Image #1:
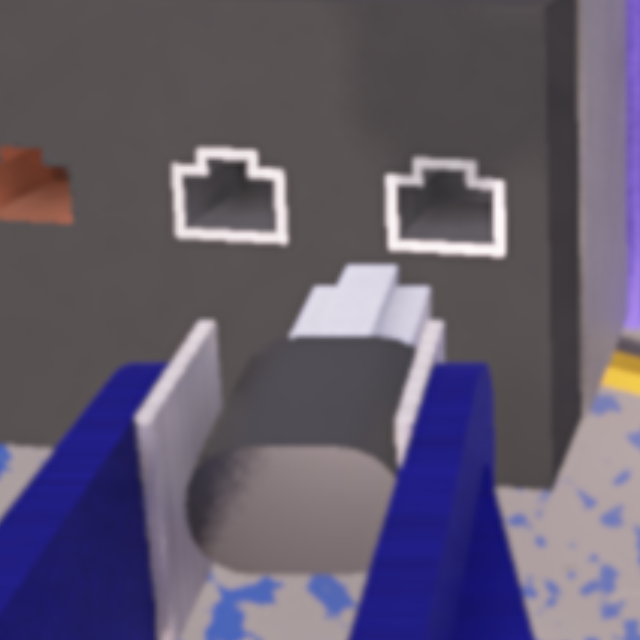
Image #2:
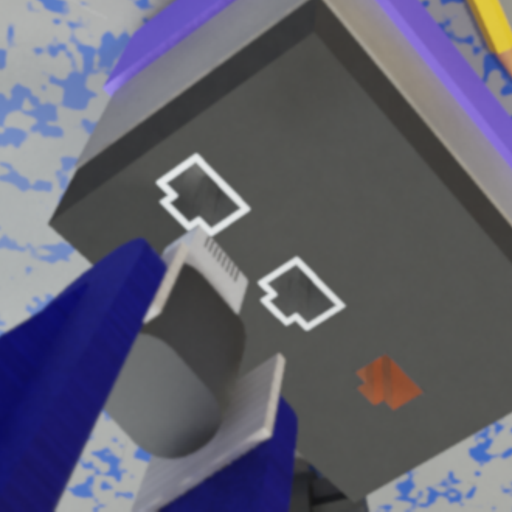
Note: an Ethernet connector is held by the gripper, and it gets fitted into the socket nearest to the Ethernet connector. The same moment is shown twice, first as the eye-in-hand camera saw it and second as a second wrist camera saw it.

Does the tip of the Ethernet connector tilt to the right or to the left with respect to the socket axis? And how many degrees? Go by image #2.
right, 4.7 degrees
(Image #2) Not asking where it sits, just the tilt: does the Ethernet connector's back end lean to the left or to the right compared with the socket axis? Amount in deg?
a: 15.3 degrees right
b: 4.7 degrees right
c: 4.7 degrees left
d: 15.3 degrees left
c
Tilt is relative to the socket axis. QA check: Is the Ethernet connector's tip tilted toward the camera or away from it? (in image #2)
The tip is tilted 8.7° away from the camera.
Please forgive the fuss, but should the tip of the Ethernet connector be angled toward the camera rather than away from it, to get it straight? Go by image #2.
Yes
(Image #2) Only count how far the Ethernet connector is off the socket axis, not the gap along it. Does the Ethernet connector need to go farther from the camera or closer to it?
Farther from the camera, by 2 mm.
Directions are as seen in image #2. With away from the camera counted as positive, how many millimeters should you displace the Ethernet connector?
2 mm
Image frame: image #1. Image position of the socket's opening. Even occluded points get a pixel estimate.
[445, 214]
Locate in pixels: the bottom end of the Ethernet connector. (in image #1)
[374, 314]
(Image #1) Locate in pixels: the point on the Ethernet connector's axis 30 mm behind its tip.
[303, 492]
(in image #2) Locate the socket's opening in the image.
[203, 195]
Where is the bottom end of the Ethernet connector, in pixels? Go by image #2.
[207, 263]
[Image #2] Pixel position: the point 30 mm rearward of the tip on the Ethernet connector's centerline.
[159, 383]
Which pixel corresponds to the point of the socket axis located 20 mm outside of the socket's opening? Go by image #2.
[184, 268]
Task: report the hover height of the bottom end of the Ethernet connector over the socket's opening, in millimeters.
20 mm
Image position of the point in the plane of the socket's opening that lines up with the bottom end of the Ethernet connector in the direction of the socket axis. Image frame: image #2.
[224, 189]
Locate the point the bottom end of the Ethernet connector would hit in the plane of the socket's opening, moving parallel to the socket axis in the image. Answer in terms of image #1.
[435, 243]
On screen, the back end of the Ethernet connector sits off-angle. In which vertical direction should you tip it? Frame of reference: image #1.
Up
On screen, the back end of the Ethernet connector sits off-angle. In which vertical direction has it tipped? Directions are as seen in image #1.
Down
